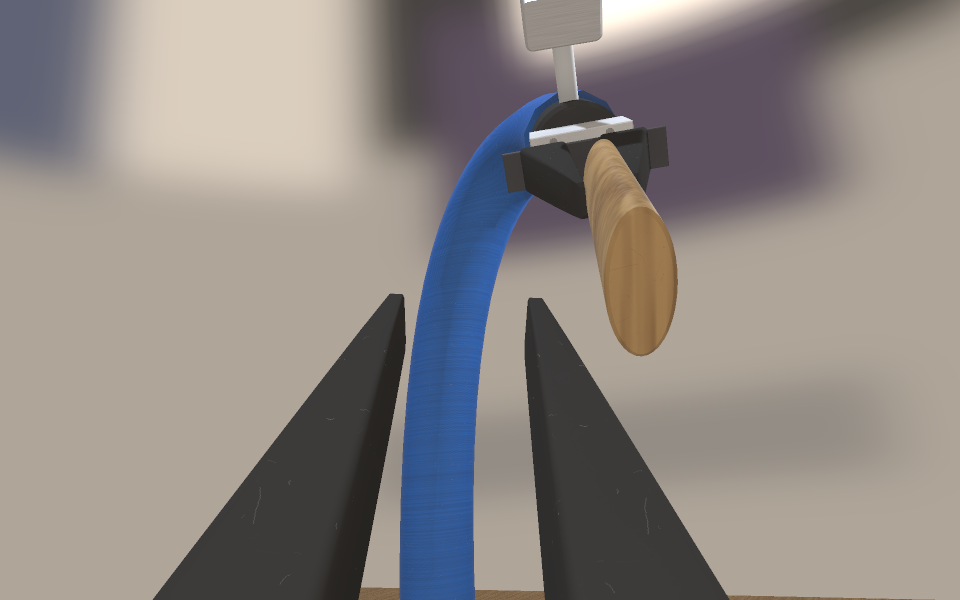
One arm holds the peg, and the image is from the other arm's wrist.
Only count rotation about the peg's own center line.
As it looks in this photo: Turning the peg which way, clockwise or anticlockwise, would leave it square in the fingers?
Anticlockwise

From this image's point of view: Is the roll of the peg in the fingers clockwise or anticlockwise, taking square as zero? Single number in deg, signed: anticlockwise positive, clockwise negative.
-5

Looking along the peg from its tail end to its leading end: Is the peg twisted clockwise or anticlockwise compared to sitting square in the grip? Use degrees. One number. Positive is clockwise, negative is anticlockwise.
-5

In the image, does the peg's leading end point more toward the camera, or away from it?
Toward
